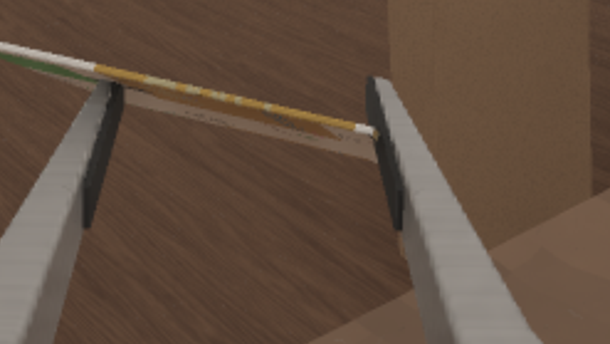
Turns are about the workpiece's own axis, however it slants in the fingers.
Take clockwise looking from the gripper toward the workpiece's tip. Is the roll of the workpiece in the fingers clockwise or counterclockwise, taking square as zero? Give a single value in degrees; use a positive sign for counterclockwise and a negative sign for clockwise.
-13

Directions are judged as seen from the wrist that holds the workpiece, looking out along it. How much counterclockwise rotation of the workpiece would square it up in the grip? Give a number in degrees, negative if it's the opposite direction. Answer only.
13

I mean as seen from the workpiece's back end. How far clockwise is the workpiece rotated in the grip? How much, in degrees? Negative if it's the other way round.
13

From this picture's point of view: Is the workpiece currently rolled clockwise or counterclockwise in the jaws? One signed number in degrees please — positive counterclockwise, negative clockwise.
-13
